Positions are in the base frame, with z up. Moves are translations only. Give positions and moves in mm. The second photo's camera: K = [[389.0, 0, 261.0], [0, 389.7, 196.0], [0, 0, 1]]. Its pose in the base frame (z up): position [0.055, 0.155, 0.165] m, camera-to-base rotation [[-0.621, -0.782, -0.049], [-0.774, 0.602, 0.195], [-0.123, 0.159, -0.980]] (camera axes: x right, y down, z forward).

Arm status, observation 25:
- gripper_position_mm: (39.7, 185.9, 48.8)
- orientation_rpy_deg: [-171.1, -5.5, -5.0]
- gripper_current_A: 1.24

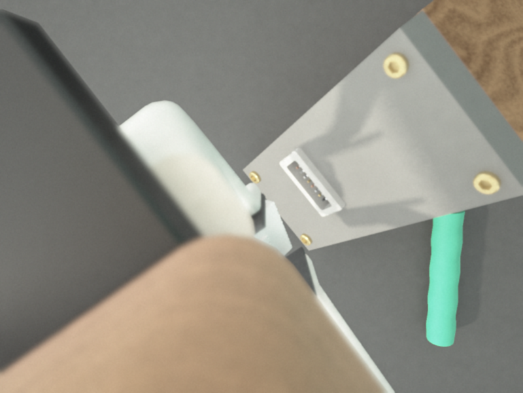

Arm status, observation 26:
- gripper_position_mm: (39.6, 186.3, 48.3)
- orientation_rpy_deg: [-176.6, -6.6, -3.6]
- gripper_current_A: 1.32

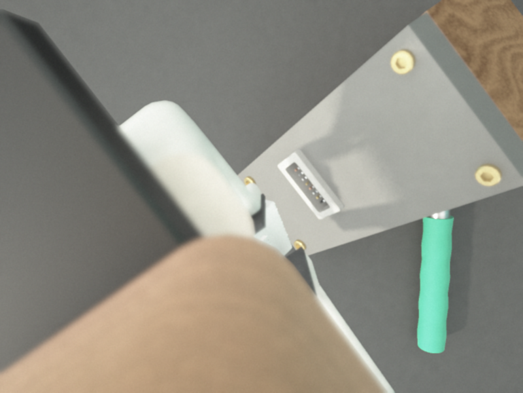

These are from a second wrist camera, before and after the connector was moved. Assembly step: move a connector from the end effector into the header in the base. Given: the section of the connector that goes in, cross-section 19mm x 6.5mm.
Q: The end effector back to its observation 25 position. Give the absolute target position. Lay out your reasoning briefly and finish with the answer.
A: Now at (39.6, 186.3, 48.3)
Move by (0.1, -0.4, 0.5)
x: 39.6 + 0.1 = 39.7
y: 186.3 - 0.4 = 185.9
z: 48.3 + 0.5 = 48.8
So: (39.7, 185.9, 48.8)

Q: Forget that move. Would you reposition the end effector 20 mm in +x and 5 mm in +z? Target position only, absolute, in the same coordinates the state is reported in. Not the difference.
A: (59.6, 186.3, 53.3)
